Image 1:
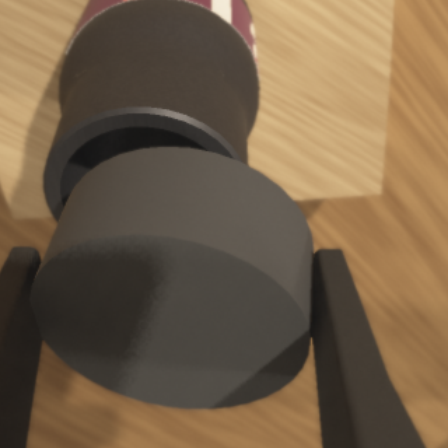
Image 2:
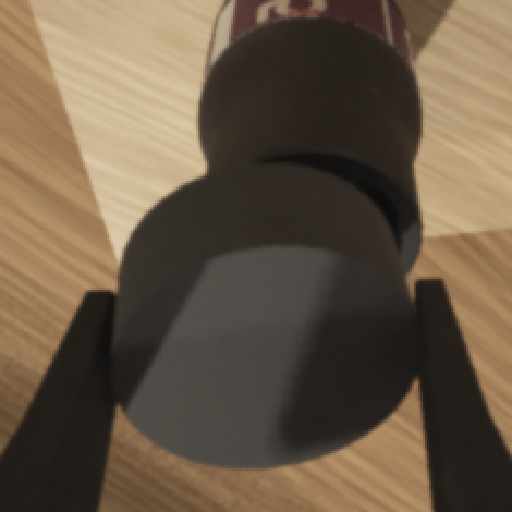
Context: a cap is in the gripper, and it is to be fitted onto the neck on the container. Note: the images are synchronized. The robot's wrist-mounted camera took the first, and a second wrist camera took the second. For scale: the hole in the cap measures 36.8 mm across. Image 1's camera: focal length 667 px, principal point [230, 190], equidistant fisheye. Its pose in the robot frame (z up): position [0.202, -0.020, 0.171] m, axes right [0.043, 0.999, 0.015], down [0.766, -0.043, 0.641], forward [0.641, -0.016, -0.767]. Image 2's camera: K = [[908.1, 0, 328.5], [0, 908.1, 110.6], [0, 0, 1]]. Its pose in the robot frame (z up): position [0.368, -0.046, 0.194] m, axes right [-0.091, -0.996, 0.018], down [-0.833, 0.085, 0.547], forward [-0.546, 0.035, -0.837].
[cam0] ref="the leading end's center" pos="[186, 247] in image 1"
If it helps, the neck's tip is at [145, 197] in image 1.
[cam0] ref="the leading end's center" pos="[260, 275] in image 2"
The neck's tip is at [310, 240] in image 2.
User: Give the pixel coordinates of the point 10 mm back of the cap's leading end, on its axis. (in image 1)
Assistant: [175, 295]

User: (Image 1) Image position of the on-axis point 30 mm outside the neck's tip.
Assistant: [128, 340]

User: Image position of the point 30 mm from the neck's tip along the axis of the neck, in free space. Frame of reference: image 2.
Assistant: [310, 396]

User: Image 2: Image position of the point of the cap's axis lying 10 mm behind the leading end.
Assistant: [265, 324]

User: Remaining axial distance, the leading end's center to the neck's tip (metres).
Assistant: 0.0097 m

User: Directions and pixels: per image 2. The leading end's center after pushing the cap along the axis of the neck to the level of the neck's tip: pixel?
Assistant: [263, 232]

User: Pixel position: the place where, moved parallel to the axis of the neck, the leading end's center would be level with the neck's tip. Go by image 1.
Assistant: [188, 207]

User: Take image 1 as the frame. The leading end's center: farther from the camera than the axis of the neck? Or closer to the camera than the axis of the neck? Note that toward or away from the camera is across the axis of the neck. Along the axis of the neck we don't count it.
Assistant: farther

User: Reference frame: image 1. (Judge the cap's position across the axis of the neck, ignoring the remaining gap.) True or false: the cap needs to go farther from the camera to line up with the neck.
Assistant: False

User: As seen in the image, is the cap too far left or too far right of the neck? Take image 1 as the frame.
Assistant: Too far right

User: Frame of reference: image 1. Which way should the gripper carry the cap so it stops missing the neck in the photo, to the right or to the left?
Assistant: It should carry it to the left.

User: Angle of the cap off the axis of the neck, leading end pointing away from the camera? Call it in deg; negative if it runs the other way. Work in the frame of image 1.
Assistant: -2

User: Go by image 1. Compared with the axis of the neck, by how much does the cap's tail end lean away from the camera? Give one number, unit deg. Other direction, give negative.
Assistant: +2

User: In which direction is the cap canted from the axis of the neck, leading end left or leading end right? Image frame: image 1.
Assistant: right

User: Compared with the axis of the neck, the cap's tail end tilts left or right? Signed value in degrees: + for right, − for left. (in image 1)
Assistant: -7
